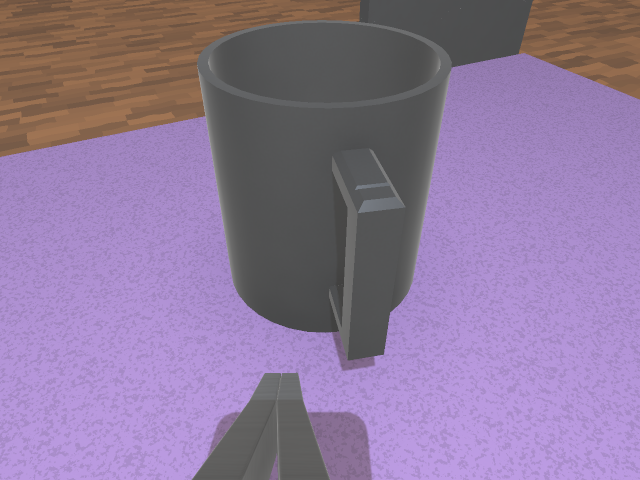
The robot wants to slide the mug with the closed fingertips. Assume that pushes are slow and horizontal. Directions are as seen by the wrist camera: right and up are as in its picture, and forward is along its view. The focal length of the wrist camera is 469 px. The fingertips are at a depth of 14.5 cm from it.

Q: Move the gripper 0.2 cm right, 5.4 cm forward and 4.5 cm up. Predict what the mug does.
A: It slides, and turns clockwise by about 15° (seen from above).
